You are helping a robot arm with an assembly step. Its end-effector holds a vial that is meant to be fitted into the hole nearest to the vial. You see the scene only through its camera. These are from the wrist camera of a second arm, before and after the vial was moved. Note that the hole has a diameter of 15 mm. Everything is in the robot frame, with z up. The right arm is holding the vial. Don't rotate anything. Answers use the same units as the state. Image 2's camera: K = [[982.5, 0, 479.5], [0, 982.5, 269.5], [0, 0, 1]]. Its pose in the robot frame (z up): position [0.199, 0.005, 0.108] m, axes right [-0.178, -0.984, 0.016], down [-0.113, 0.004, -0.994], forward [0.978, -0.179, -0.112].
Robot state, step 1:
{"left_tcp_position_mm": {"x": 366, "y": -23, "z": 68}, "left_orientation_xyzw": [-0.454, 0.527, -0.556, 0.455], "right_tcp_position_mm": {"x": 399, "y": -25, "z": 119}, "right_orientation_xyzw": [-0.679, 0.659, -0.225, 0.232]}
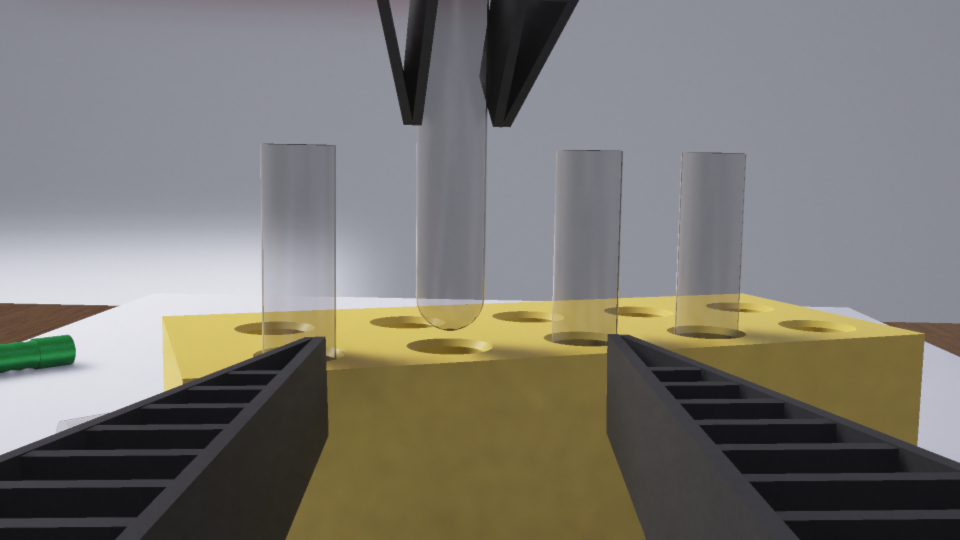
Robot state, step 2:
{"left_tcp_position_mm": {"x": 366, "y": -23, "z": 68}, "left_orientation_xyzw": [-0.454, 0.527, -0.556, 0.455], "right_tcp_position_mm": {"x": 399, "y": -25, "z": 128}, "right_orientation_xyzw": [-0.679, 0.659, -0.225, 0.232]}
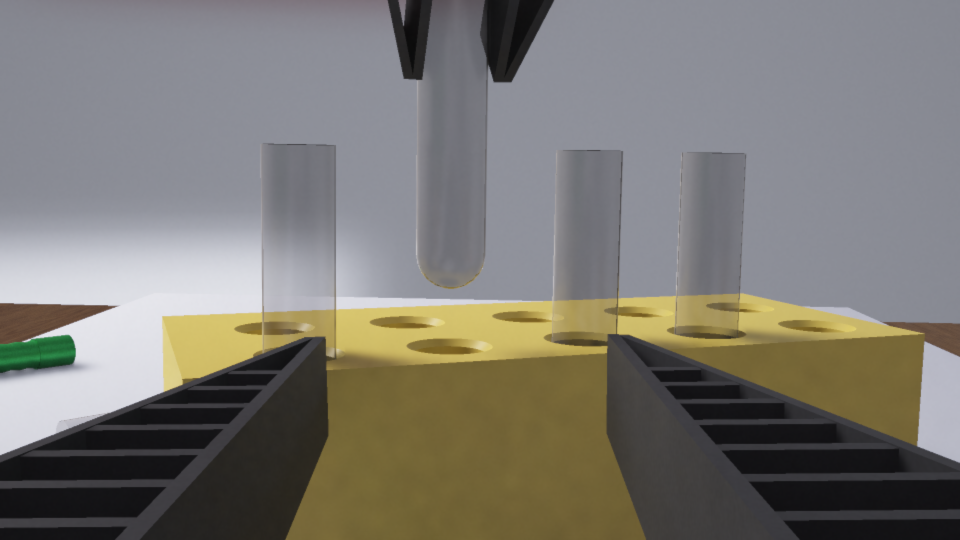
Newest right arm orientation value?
[-0.679, 0.659, -0.225, 0.232]

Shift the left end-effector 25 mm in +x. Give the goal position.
{"x": 391, "y": -23, "z": 68}
